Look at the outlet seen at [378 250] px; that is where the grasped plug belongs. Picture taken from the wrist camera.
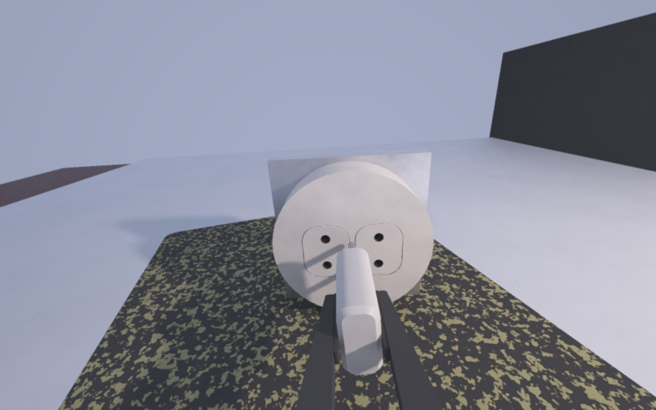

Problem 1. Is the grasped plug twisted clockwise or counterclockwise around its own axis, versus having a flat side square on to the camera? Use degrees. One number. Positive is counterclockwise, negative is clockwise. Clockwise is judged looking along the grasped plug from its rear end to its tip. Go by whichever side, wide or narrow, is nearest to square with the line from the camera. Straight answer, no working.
0.0

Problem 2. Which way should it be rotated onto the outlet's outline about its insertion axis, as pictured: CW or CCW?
CW

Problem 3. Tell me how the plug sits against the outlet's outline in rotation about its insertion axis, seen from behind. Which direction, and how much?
Counterclockwise, 3.3 degrees

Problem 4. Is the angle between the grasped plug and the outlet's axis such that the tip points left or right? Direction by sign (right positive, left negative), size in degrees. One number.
0.0

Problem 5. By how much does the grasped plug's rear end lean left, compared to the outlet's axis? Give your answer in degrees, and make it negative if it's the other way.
0.0
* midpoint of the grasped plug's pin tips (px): (352,257)
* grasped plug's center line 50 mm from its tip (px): (358,319)
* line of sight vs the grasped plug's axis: 33.1°
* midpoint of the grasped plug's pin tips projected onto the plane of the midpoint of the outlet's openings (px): (352,254)
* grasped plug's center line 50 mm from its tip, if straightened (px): (358,319)
